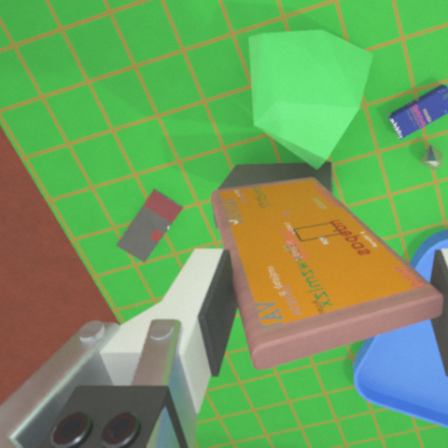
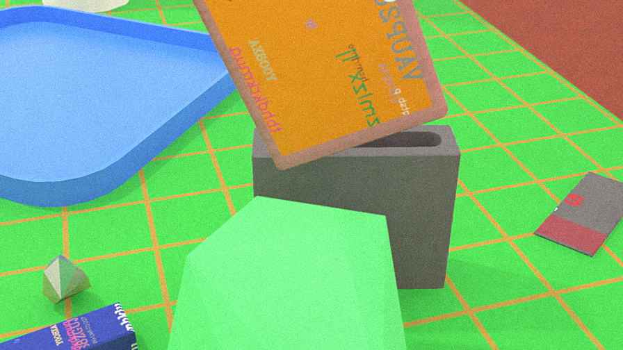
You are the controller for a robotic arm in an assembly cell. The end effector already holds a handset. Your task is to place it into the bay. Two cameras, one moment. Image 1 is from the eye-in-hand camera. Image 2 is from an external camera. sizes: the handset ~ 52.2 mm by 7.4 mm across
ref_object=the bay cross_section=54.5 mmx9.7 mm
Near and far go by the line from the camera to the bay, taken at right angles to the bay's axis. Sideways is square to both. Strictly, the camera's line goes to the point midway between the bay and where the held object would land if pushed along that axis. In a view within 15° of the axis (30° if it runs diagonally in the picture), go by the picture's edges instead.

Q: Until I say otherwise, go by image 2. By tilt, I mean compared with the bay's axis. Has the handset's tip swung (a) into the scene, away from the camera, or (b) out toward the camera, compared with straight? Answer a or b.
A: a

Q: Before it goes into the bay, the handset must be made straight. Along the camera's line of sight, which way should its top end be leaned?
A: Away from the camera

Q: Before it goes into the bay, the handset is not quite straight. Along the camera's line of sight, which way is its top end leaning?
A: Toward the camera

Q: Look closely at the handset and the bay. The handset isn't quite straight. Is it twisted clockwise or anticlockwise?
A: clockwise

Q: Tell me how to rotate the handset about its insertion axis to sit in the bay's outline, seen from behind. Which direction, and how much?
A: Counterclockwise, 2 degrees

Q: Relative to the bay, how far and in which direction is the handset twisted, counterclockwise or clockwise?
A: It's twisted 2° clockwise.

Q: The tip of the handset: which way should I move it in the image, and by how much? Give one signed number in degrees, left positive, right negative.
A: 22°

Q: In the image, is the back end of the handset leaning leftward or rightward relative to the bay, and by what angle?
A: Leftward, 22°

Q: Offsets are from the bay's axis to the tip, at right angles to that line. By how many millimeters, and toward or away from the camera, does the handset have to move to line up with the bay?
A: 16.2 mm away from the camera.

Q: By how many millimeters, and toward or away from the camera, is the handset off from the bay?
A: 16.2 mm toward the camera.

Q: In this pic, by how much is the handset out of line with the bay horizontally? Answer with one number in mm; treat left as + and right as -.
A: -1.9 mm
